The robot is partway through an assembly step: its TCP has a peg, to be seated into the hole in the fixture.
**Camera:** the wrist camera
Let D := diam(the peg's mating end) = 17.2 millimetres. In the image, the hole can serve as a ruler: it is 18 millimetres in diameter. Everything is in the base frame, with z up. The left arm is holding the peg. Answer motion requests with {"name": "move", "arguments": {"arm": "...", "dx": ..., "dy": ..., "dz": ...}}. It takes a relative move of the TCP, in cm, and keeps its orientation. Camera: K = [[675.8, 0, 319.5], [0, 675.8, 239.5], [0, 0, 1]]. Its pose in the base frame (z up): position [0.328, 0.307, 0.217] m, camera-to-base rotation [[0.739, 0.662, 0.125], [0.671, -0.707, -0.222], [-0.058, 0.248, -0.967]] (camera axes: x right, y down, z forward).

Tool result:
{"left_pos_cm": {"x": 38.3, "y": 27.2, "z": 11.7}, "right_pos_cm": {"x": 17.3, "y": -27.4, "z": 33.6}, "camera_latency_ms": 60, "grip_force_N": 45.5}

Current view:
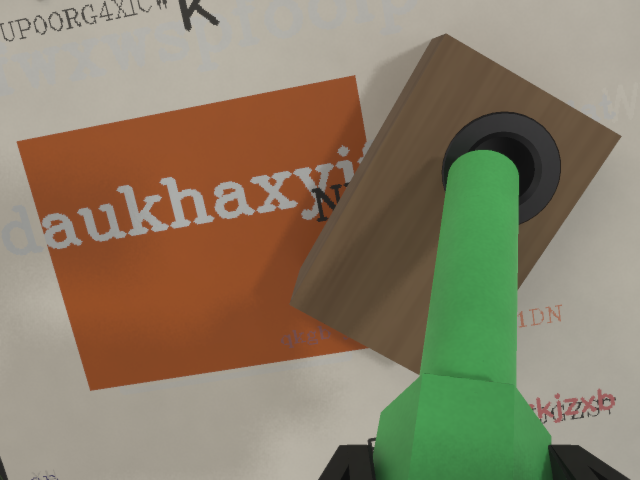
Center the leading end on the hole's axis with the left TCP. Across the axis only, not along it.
{"name": "move", "arguments": {"arm": "left", "dx": 0.5, "dy": 0.5, "dz": 0.0}}
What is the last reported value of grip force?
45.5 N
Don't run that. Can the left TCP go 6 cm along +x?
{"name": "move", "arguments": {"arm": "left", "dx": 6.0, "dy": 0.0, "dz": 0.0}}
